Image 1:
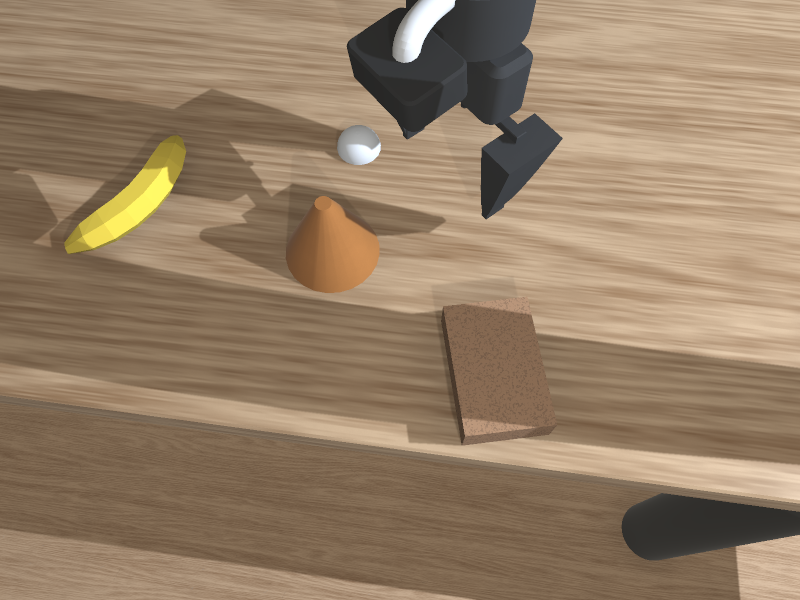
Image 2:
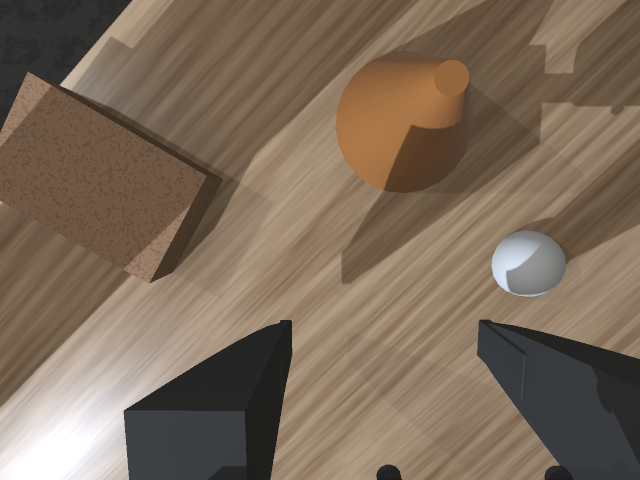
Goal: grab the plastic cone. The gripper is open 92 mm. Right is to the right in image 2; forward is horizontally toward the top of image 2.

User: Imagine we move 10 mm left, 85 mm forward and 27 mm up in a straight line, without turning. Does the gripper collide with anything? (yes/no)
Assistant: no
